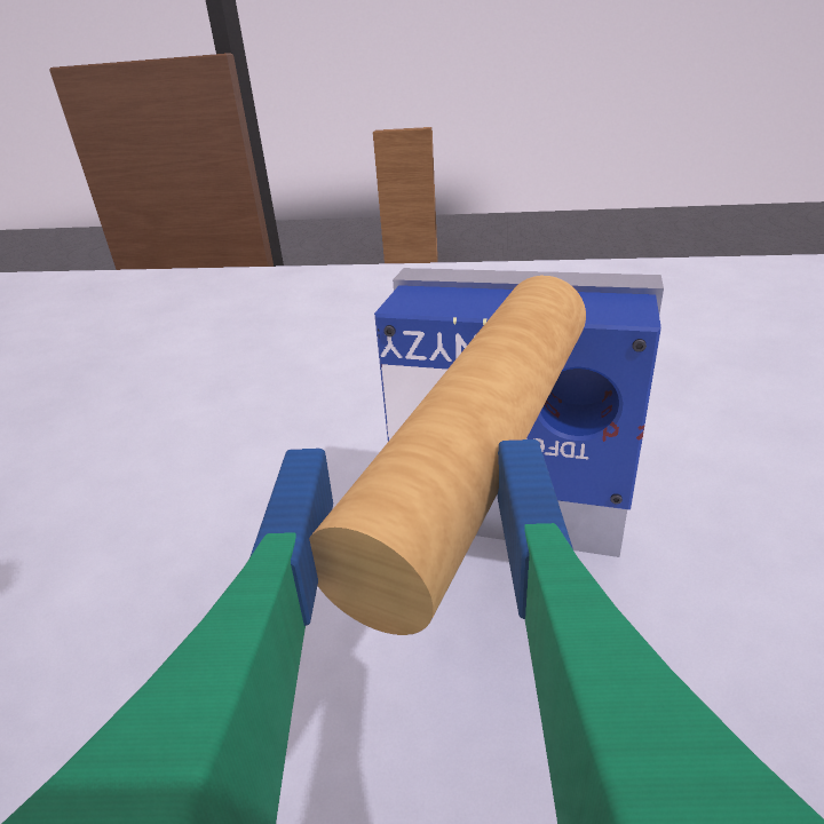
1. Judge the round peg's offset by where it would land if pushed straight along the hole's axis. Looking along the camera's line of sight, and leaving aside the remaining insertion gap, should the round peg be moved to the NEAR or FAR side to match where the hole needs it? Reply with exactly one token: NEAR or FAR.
FAR
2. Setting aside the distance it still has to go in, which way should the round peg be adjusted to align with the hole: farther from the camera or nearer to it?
Farther
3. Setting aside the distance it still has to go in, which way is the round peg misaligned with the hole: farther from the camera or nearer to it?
Nearer
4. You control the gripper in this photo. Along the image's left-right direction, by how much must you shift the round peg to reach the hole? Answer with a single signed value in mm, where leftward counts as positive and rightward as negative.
-14 mm
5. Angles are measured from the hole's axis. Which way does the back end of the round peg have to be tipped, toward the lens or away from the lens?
Toward the lens
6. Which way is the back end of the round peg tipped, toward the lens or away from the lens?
Away from the lens
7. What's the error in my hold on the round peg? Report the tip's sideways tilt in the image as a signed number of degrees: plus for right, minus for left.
10°
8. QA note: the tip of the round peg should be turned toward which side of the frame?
Left
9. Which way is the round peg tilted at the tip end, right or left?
Right
